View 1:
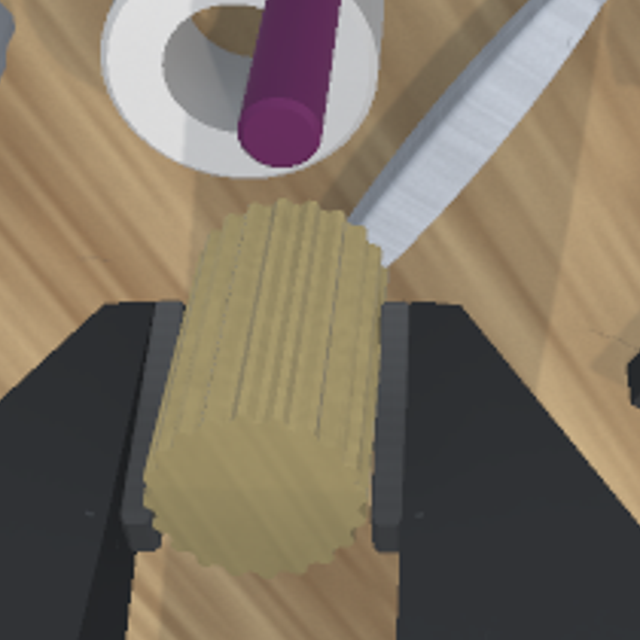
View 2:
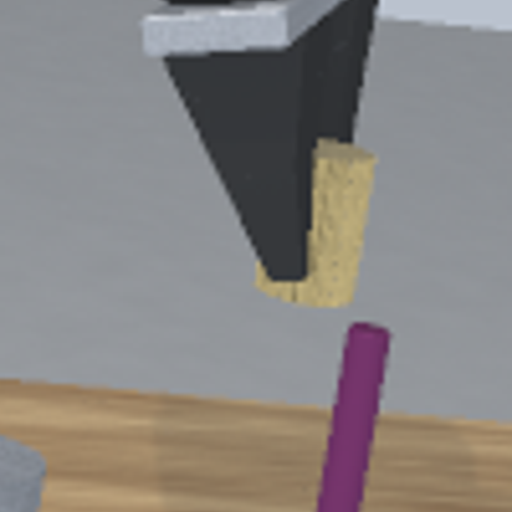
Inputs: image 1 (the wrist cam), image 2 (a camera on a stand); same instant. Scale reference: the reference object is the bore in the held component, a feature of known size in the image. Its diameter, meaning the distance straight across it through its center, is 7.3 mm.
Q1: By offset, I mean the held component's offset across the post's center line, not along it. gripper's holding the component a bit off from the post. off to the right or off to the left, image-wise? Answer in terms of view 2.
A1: to the left

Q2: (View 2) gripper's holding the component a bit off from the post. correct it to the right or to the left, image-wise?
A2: to the right

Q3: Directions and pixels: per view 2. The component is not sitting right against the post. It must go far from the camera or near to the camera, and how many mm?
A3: Near to the camera, by 0.6 mm.

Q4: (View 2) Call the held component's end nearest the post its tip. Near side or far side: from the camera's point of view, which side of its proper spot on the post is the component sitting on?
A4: Far side
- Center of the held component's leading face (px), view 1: (293, 274)
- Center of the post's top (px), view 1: (278, 137)
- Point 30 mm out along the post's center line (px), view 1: (230, 400)
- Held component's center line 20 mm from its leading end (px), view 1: (262, 458)
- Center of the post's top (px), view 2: (370, 328)
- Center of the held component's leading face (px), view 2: (303, 292)
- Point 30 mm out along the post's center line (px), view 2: (401, 149)
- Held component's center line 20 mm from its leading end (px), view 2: (322, 172)
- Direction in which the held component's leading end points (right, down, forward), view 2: [-0.13, 0.98, 0.15]
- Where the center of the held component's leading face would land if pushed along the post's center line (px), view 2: (299, 313)
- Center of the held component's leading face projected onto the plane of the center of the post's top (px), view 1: (297, 247)
